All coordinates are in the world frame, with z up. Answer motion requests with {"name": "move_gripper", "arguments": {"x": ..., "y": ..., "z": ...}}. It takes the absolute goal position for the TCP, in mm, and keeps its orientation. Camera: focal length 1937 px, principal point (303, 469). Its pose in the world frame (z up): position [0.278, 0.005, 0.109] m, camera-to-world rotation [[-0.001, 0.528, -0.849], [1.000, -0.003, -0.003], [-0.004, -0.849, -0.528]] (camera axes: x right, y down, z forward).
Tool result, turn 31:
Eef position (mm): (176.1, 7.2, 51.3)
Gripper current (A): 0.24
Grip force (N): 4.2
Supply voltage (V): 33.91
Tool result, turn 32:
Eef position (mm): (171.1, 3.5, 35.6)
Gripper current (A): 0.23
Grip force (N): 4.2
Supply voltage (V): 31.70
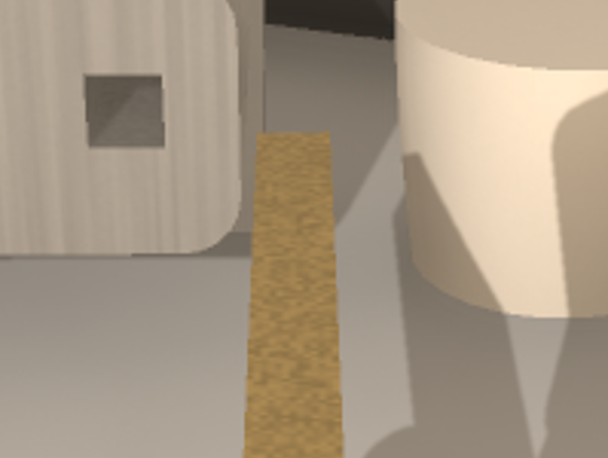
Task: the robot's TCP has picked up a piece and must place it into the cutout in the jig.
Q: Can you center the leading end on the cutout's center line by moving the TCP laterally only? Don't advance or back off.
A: {"name": "move_gripper", "arguments": {"x": 171.2, "y": -14.1, "z": 36.1}}
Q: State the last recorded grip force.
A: 4.2 N
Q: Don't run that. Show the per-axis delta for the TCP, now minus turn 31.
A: (-5.0, -3.7, -15.7)
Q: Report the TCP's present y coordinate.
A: 3.5
